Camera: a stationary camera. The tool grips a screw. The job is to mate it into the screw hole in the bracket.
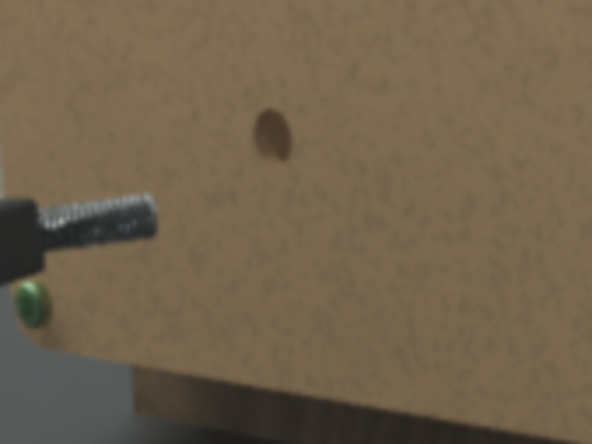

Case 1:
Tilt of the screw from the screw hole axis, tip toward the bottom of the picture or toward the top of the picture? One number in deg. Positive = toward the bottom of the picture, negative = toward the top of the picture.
4
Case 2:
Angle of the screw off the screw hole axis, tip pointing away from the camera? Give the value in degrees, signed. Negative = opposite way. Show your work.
If it were straight, the screw would be seen about 53° from end-on
It's seen about 73° from end-on
Its back end leans 73 - 53 = 20° further from the camera, so its tip points nearer to the camera
Answer: -20
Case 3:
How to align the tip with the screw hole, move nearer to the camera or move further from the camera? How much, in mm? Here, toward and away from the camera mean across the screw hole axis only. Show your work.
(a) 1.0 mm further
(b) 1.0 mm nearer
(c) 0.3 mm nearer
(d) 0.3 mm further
Tip at (151, 216), screw hole at (272, 137)
Gap along the axis ≈ 17.5 mm
Pushed straight in, it lands at (277, 190)
Its miss has a component of 6.0 px further from the camera
Scale that way ≈ 5.77 px/mm
Offset = 6.0 / 5.77 = 1.0 mm
Answer: b
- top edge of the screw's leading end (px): (148, 194)
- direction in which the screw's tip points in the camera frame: [0.91, -0.09, 0.41]
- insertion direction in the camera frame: [0.71, -0.11, 0.70]
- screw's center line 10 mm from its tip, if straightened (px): (75, 232)
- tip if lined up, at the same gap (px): (146, 162)
